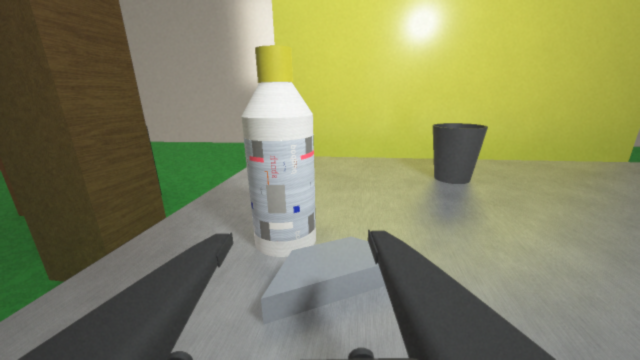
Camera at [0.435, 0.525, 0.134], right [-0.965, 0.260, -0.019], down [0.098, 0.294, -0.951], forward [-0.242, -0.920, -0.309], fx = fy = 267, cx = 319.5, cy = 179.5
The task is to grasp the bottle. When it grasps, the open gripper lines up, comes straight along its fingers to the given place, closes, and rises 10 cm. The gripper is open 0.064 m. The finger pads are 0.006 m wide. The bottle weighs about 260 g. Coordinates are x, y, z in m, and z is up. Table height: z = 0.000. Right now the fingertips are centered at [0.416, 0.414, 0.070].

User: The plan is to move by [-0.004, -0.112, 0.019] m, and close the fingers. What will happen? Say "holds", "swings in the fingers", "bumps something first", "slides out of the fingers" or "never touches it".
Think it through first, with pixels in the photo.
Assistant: Open fingertips: [239, 151] and [315, 150]
Their height above the table: 0.089 m
Way in: clear.
The fingers overlap it by 0.022 m from their tips.
Width at the pads: 0.055 m
Once gripped, the pads press on it about 15° from head-on.
Weight: about 260 g
Center of mass: [281, 170]
The pads can hold that.
Answer: holds
